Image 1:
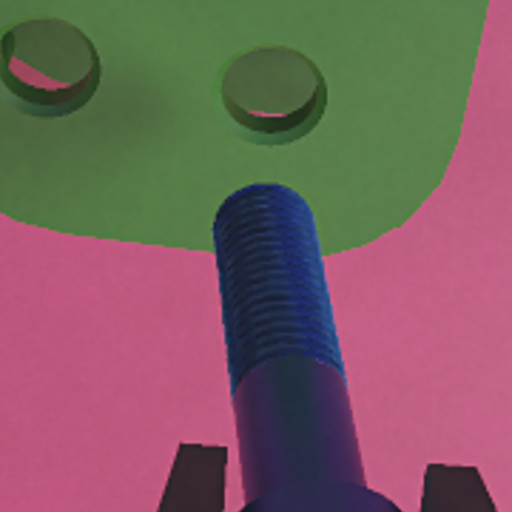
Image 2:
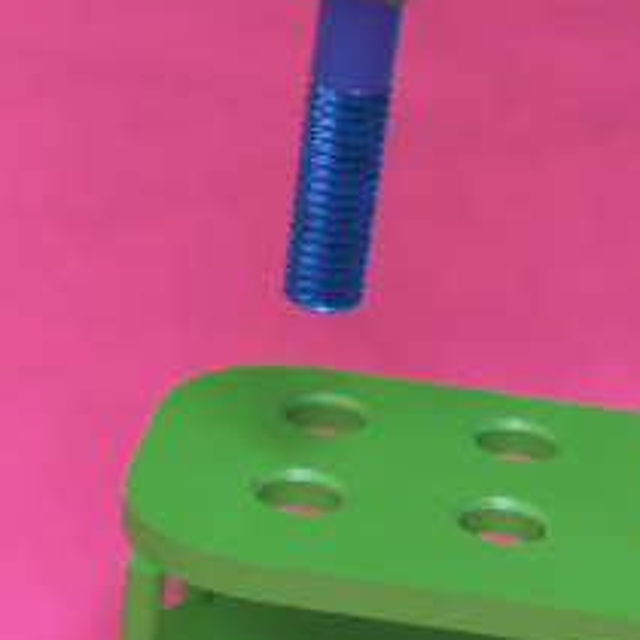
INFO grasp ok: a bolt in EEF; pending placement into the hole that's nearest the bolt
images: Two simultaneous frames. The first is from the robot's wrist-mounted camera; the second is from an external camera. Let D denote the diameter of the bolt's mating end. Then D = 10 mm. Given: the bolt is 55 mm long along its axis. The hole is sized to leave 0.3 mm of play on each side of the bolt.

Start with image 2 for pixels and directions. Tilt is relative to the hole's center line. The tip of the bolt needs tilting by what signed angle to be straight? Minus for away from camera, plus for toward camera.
+6°
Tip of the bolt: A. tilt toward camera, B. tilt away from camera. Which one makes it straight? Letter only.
A
